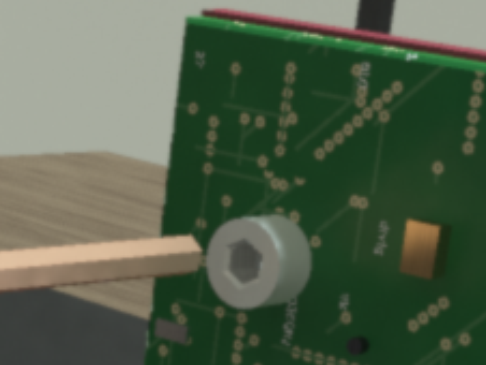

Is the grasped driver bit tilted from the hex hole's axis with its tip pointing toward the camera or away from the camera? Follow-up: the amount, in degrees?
Toward, 3.9 deg
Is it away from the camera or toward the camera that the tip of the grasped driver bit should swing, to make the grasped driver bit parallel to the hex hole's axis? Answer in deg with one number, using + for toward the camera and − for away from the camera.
-3.9
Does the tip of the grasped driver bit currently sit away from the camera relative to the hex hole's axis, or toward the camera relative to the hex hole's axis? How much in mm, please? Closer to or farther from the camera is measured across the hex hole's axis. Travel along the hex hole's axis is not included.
Toward, 0.2 mm
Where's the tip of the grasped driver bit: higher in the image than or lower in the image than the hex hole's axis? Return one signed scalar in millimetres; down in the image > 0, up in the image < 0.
-2.8
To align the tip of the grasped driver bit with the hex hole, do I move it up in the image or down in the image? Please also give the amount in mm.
Down, 2.8 mm
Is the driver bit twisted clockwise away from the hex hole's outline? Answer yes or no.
Yes
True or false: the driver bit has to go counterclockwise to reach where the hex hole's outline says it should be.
True.
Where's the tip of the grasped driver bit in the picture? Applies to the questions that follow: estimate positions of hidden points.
x=188, y=254
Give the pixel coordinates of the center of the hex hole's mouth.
x=242, y=263
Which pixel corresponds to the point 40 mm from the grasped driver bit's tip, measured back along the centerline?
x=20, y=270
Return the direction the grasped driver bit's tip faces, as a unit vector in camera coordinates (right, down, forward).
[0.76, -0.13, 0.63]
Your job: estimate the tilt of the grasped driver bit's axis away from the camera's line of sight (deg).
42.7 deg
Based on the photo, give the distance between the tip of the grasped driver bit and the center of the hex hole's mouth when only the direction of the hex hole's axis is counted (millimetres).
15.0 mm
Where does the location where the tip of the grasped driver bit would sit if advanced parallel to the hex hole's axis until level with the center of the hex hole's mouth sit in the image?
x=241, y=248
